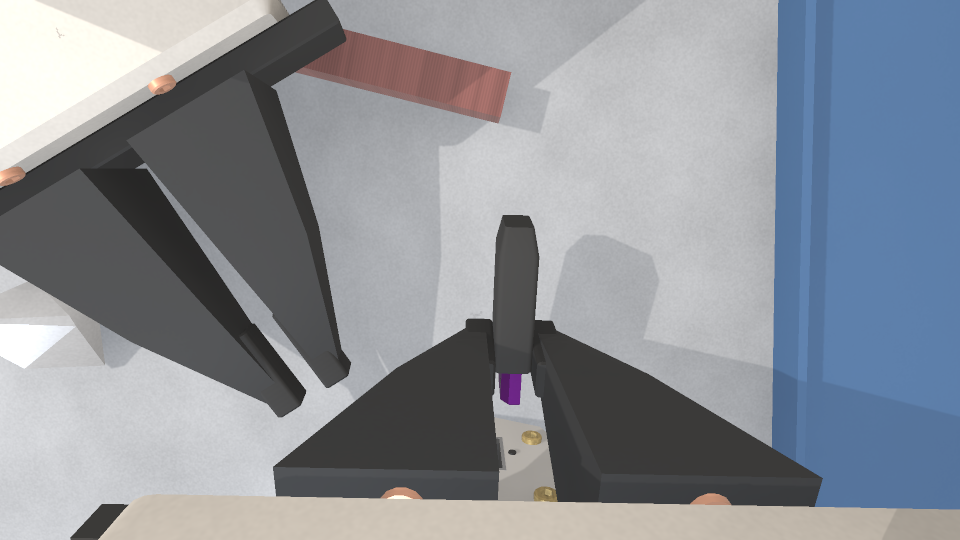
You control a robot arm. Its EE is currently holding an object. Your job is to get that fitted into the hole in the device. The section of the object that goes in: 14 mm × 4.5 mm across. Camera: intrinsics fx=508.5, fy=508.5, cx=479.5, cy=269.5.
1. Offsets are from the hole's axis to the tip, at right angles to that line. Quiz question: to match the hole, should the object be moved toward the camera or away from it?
Toward it

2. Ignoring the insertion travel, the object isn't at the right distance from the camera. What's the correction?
Bring it closer to the camera.

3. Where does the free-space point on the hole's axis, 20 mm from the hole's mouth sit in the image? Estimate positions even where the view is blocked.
(494, 374)

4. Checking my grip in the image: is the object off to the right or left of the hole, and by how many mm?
Right, 3.5 mm

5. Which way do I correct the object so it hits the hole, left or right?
left

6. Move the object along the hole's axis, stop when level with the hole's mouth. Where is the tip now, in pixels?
(505, 446)

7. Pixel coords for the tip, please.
(508, 389)

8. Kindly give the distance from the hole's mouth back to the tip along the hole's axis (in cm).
1.50 cm

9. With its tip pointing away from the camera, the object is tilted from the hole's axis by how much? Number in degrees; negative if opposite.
10

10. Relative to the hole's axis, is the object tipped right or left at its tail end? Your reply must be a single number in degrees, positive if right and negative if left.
0

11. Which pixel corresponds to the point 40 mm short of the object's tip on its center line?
(517, 232)

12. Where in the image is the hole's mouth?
(490, 452)
